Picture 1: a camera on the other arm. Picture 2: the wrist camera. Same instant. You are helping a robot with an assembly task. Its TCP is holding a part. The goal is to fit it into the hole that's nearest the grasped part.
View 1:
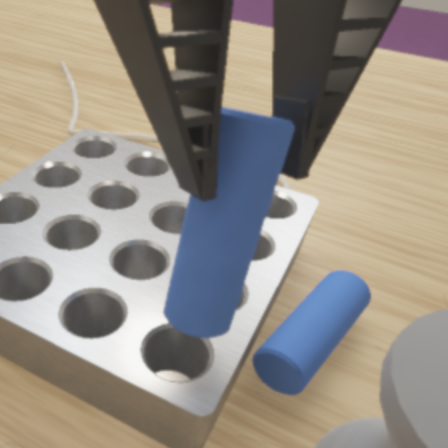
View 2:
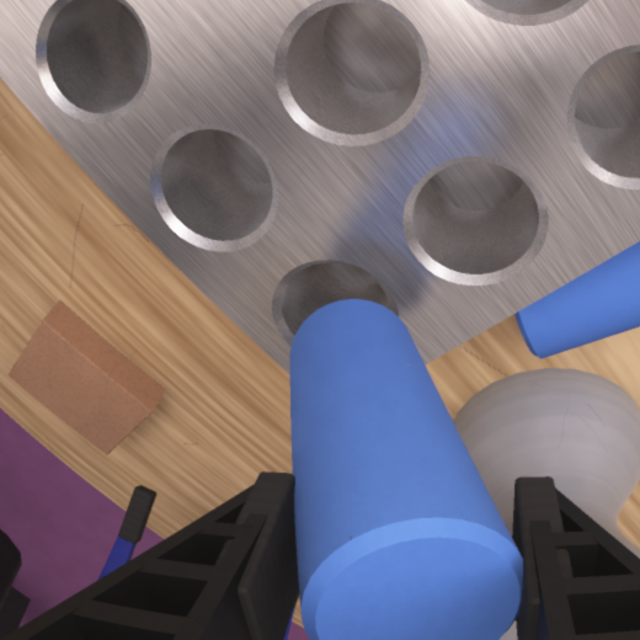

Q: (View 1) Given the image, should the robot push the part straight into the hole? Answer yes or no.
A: No. Tilt the part's rear end 5° left and 21° closer to the camera, pivoting on its leading end. Move the part 0.58 cm left and 0.45 cm closer to the camera. Then push it straight in.
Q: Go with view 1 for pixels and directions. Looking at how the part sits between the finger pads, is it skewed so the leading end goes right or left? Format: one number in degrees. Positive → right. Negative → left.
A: -15
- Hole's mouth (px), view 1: (177, 350)
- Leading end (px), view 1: (195, 321)
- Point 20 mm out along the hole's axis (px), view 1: (181, 321)
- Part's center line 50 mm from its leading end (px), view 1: (227, 205)
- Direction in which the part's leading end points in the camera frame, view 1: [-0.18, 0.87, 0.45]
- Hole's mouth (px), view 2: (334, 316)
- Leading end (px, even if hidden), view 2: (351, 356)
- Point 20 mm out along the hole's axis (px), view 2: (318, 366)
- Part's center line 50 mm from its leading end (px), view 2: (381, 476)
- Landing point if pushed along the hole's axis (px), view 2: (362, 315)
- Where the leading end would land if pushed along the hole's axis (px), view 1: (191, 344)
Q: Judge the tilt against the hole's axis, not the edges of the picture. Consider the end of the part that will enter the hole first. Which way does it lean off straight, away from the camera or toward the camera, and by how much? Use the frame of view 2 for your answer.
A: Away from the camera, 19°
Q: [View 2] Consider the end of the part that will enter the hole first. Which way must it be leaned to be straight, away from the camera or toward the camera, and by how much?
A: Toward the camera, 19°
